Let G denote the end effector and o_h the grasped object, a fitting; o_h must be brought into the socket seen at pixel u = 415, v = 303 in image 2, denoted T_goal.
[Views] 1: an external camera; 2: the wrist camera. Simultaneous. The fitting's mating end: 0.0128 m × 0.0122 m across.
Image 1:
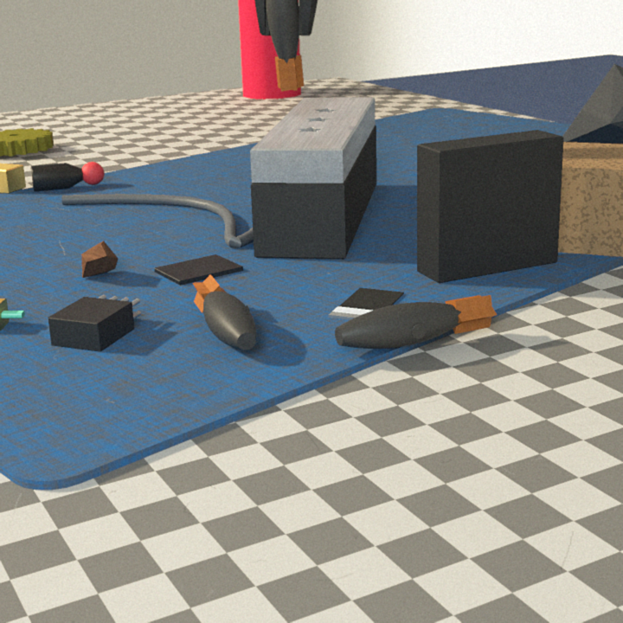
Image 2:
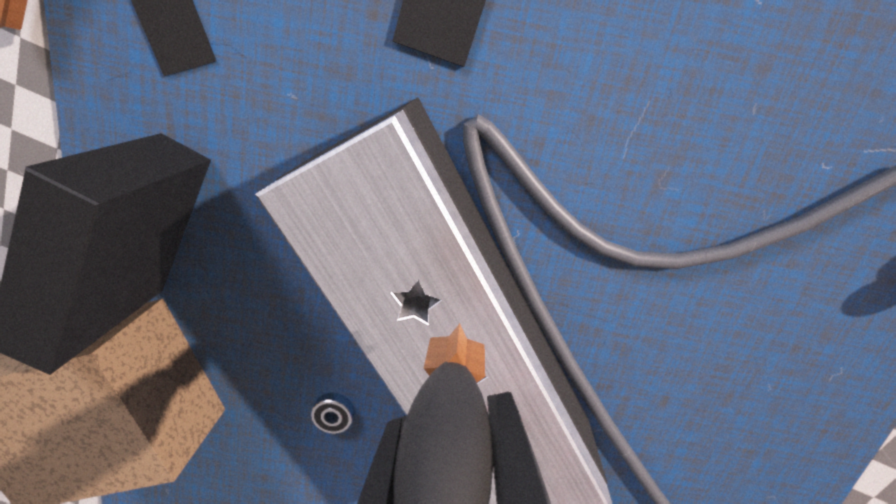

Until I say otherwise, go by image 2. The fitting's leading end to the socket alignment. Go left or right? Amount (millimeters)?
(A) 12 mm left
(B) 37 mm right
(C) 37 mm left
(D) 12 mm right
A
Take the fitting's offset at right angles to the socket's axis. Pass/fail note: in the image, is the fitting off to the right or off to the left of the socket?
Off to the right
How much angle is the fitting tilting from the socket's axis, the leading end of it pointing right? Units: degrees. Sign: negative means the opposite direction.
1.5
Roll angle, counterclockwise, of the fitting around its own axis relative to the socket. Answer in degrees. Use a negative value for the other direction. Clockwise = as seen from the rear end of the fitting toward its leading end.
2.0
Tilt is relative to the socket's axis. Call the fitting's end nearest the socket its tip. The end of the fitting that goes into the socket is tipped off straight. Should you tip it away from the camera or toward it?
toward
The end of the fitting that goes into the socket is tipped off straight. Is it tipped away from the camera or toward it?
away
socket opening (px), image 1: [309, 129]
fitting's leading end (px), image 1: [290, 88]
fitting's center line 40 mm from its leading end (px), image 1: [282, 3]
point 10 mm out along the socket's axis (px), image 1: [309, 108]
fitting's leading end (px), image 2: [456, 348]
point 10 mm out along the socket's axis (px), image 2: [410, 322]
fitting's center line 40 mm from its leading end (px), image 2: [444, 464]
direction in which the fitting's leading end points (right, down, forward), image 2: [0.06, -0.27, 0.96]
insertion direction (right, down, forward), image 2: [0.05, -0.37, 0.93]
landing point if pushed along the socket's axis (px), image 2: [459, 309]
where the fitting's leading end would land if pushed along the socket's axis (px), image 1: [292, 127]
